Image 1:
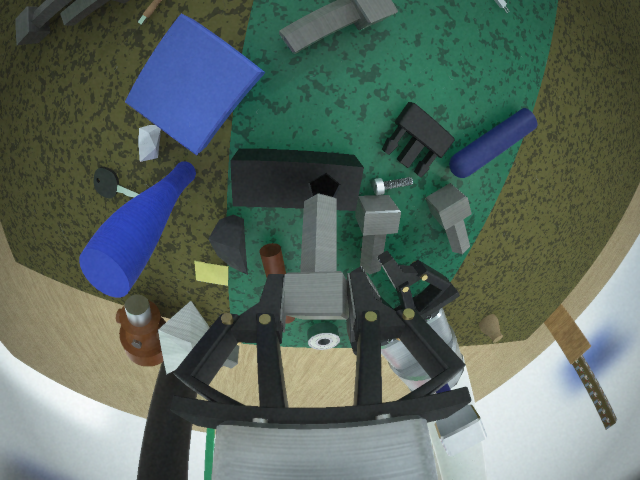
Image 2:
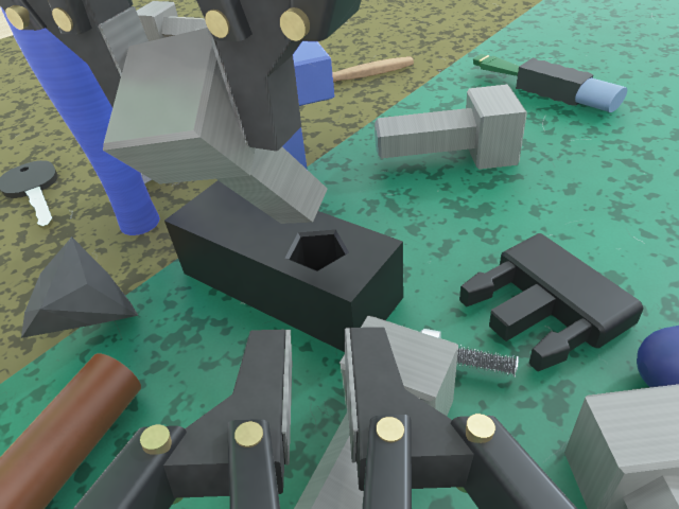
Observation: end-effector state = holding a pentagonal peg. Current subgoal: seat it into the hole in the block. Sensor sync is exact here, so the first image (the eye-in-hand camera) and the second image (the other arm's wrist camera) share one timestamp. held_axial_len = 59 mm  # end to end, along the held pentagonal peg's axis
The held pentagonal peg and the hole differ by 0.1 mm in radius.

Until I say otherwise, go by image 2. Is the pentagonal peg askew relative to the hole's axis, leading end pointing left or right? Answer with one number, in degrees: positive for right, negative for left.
24

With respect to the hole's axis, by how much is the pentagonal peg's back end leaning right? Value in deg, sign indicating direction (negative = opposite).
-24

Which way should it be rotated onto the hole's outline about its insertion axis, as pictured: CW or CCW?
CW

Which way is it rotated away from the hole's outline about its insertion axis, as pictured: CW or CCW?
CCW
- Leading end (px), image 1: (321, 200)
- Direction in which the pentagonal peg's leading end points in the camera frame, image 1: [0.01, -0.93, 0.37]
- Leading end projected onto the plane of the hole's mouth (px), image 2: (308, 243)
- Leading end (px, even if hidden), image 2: (302, 201)
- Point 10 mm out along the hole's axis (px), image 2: (313, 222)
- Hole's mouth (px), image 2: (316, 248)
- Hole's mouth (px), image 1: (324, 189)
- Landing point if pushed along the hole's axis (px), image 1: (318, 187)

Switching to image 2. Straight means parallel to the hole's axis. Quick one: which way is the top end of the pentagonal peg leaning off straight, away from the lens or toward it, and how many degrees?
Toward the lens, 25°

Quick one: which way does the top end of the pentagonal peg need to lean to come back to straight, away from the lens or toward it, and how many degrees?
Away from the lens, 25°
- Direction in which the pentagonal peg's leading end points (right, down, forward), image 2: [0.42, 0.30, 0.86]
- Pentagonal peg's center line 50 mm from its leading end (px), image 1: (318, 298)
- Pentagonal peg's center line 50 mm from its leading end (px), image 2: (188, 109)

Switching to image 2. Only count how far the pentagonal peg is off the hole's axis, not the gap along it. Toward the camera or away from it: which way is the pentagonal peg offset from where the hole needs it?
Away

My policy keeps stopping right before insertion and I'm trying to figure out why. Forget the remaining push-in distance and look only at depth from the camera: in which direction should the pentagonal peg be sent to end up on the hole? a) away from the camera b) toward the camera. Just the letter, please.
b
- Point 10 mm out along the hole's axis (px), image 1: (326, 196)
